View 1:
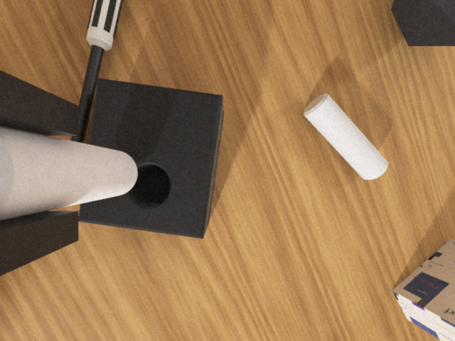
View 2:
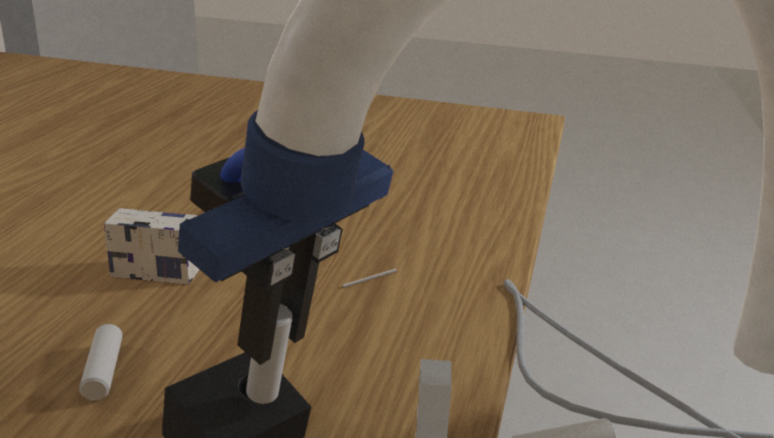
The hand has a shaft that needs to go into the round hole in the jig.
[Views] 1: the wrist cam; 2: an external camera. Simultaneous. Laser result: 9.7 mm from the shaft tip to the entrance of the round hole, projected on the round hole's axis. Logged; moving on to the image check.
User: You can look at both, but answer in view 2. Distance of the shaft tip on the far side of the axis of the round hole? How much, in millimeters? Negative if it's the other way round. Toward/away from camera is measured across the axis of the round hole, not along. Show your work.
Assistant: View 2: tip at [262, 392], round hole at [255, 385]
View 1: tip at [116, 173], round hole at [148, 185]
Let g be the gap along the axis, d the offset away from view 2's camera, and s the offset to the right in view 2
s ≈ 5.9 mm
In view 2 it looks -4.4 mm out along the axis: 0.66 g + 0.75 d - 0.01 s = -4.4
In view 1 it looks -9.1 mm across the axis (down is positive): 0.85 d + 0.52 s = -9.1
Solving: g = 9.7 mm, d = -14.3 mm
Answer: -14.3

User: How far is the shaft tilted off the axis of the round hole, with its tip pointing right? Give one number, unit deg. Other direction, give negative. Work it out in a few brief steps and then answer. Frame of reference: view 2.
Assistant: Tip at [262, 392]
30 mm back along its center line: [266, 365]
If it were straight, that would be at [266, 365]
The difference has a component of 0.1 px left
At about 1.41 px/mm, that's 0.1 / 1.41 = 0.1 mm
Its tail end leans asin(0.1 / 30) = 0° that way
Answer: 0
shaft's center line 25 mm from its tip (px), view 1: [91, 173]
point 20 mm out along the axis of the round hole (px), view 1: [135, 187]
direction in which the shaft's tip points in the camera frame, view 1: [0.00, 0.00, 1.00]
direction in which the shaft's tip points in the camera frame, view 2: [-0.20, 0.79, 0.58]
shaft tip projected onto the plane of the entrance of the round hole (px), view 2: [260, 401]
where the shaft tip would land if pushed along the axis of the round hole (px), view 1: [123, 173]

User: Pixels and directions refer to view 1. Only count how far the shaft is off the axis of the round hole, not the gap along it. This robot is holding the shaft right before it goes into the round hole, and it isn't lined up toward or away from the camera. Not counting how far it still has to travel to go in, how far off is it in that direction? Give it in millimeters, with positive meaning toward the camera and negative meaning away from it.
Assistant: -13.3 mm

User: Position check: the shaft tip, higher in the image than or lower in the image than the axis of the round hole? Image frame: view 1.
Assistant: higher

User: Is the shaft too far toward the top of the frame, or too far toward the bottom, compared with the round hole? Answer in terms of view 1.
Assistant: Too far toward the top
